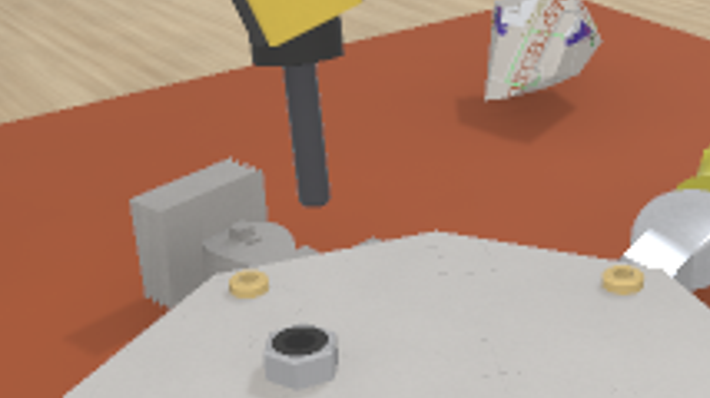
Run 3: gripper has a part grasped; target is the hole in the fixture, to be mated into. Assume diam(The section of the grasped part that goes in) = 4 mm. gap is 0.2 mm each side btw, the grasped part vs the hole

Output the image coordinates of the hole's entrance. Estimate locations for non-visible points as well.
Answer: [299, 341]
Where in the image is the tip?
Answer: [315, 204]
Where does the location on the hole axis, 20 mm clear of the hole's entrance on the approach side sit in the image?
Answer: [286, 203]
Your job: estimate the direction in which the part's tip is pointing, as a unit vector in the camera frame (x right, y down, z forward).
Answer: [0.10, 0.94, 0.32]
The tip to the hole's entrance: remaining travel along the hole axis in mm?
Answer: 20.2 mm
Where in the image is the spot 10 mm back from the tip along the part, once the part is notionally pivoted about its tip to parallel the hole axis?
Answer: [309, 128]
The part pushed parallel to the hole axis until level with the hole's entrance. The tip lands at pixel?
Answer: [327, 344]
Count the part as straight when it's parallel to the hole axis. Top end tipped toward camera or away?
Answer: away
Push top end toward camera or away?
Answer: toward
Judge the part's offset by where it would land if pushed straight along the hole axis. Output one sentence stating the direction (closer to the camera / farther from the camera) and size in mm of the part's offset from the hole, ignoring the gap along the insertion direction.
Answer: The part is 1.6 mm closer to the camera.
